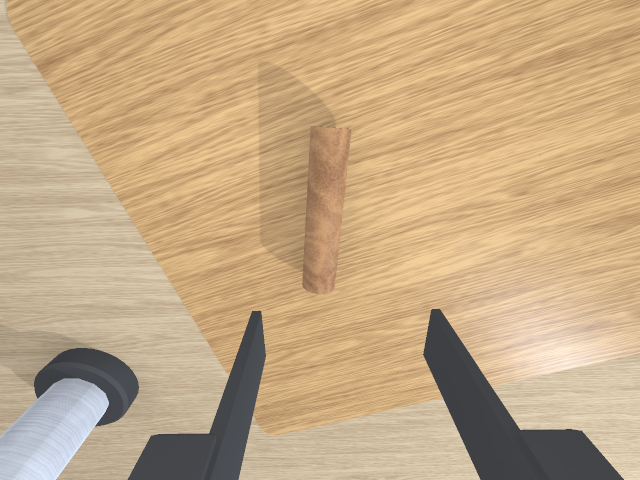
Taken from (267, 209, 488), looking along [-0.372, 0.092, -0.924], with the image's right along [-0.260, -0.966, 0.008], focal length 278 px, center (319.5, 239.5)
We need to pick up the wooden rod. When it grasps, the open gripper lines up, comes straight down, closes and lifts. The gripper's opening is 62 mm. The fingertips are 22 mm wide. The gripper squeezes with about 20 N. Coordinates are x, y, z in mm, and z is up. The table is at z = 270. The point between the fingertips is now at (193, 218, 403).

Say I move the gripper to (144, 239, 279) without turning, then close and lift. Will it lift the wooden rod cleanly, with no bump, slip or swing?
Yes
